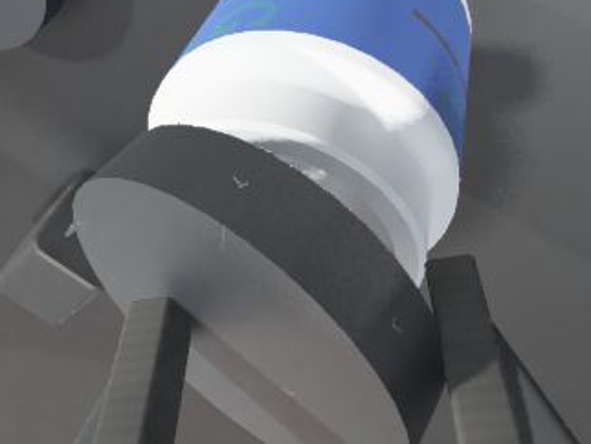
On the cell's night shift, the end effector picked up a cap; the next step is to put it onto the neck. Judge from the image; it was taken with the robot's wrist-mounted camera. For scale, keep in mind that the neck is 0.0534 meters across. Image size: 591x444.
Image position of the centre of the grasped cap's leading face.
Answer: [268, 274]
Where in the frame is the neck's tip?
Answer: [269, 240]
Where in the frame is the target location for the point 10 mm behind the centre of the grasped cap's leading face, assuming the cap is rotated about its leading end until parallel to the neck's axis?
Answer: [246, 335]
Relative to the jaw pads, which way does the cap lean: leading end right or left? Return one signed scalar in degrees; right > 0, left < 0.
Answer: +33.1
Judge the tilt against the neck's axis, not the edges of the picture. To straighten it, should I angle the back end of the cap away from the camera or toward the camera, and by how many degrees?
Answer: Toward the camera, 7.1 degrees
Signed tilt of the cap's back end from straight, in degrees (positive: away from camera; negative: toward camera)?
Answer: +7.1°
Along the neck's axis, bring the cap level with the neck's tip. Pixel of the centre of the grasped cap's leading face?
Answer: [288, 216]
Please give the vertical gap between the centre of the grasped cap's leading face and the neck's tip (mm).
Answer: 11.3
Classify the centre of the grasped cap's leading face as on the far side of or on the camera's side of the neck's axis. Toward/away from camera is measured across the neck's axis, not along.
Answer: Camera's side
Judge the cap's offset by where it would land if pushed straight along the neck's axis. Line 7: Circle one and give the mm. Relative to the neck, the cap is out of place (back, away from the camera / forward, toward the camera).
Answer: Forward, toward the camera, 8.0 mm
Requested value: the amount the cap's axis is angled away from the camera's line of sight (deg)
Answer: 66.0
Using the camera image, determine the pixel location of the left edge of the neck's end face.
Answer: [134, 188]
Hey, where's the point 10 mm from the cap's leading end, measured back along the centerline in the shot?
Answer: [227, 329]
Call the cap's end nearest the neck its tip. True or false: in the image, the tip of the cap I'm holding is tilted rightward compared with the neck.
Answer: True
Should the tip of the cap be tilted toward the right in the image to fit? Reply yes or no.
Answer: no
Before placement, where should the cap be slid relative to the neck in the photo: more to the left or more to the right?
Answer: It should be slid more to the left.
